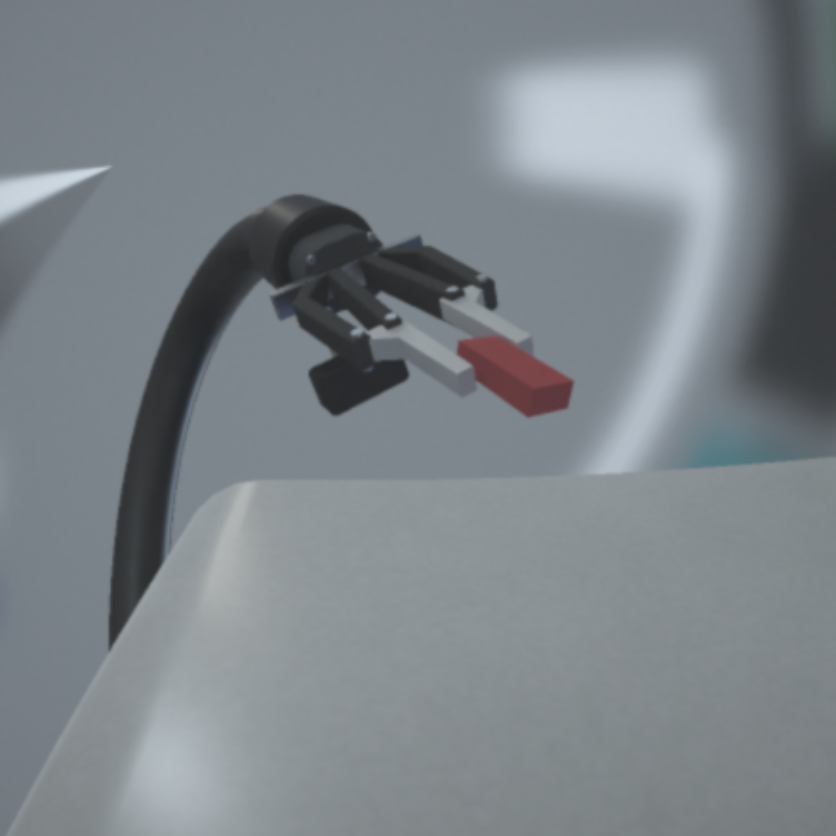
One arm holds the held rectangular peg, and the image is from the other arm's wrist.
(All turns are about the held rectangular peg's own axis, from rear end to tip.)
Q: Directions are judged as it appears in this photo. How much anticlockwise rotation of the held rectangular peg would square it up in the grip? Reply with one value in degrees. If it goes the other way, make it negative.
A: 18.8
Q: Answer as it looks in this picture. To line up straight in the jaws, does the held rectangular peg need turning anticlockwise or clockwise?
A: Anticlockwise
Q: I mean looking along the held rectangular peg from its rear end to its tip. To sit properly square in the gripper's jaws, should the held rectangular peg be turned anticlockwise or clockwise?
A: Clockwise
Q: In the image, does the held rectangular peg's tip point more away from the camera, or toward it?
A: Toward
